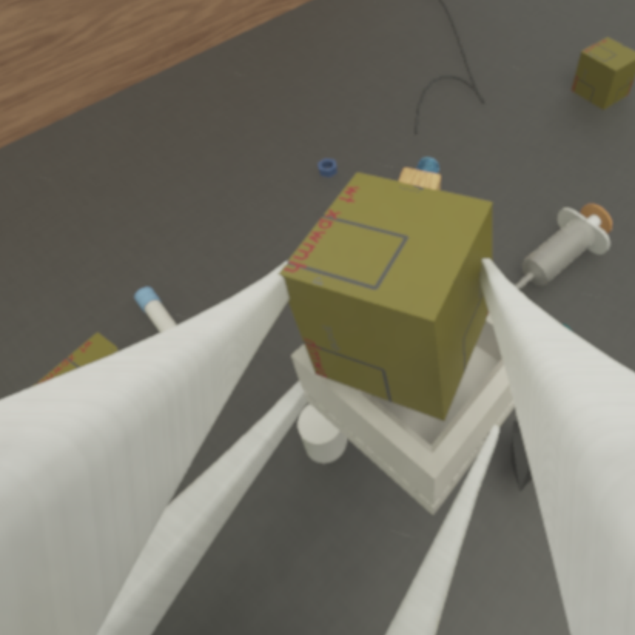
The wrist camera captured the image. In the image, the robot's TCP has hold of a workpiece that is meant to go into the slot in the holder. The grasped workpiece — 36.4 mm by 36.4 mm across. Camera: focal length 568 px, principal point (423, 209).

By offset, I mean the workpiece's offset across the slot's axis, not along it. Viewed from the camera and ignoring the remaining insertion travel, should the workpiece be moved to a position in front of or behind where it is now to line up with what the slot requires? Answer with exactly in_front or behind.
behind

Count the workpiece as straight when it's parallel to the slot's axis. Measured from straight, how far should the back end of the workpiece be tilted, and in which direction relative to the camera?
4°, toward the camera

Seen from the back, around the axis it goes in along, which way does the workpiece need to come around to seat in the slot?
Clockwise

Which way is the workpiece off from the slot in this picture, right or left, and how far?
Left, 4.0 mm

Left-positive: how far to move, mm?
-4.0 mm

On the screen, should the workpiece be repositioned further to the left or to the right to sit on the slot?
It should be repositioned further to the right.

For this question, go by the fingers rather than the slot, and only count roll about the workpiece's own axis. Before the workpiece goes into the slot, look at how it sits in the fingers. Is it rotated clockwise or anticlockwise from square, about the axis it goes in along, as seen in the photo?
It's rotated clockwise from square.

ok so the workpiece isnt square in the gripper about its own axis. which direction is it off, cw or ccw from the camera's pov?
cw

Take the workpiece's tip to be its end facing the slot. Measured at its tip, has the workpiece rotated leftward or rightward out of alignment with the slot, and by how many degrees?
Rightward, 4°

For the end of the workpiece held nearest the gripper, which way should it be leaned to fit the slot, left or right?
right

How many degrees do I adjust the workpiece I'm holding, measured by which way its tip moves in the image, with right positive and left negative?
-4°
